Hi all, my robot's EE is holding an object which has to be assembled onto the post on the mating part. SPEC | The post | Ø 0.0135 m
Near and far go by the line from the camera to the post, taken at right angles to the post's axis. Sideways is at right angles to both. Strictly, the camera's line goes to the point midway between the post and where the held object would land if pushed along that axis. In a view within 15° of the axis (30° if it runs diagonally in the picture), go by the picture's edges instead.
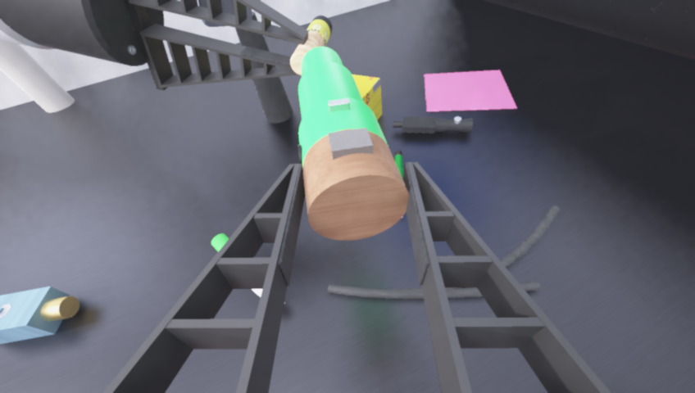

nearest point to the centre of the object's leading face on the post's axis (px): (299, 68)
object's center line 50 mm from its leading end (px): (335, 120)

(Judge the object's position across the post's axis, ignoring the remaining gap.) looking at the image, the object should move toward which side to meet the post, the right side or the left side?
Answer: the left side

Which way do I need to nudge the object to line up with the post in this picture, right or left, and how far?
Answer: Left, 10.2 mm
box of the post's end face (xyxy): [291, 54, 311, 75]
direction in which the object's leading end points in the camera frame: [-0.19, -0.74, 0.64]
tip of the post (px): (301, 64)
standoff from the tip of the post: 5.2 mm
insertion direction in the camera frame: [0.10, -0.73, 0.67]
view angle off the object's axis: 25°
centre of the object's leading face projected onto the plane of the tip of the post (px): (323, 64)
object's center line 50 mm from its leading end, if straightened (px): (300, 118)

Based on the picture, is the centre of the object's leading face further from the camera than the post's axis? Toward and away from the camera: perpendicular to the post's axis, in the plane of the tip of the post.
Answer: no
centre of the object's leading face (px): (321, 68)

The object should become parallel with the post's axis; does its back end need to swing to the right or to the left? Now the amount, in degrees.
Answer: left, 15°

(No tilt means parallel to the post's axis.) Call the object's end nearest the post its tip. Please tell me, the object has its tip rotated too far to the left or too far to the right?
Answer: Too far to the left.
